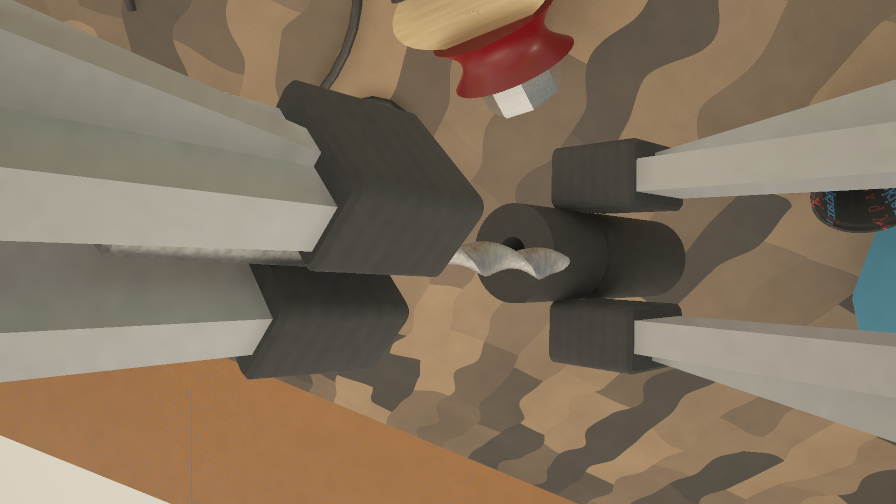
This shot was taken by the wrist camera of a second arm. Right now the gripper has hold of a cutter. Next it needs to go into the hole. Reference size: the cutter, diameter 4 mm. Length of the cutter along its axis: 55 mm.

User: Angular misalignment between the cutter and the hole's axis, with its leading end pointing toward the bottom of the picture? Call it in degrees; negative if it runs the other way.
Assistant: 2
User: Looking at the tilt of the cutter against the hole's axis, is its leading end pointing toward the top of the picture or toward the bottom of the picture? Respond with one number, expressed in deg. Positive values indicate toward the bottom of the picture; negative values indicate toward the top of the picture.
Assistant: 2
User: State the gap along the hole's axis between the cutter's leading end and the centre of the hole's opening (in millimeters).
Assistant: 4.8
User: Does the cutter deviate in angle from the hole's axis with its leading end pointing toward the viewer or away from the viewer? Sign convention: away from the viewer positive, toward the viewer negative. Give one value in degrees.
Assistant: -2
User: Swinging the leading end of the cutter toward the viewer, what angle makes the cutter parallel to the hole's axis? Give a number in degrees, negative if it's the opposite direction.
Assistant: -2
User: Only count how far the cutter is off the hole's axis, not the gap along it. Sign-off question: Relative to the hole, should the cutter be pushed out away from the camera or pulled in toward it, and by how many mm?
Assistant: Out away from the camera, 11.2 mm
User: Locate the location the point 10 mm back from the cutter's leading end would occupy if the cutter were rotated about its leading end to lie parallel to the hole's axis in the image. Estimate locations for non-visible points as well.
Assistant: (510, 263)
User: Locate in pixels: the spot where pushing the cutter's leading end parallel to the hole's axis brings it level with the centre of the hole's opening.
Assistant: (577, 265)
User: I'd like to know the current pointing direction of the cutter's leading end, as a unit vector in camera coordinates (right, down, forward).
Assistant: [0.71, 0.07, 0.70]
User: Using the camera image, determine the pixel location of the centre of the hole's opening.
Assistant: (512, 252)
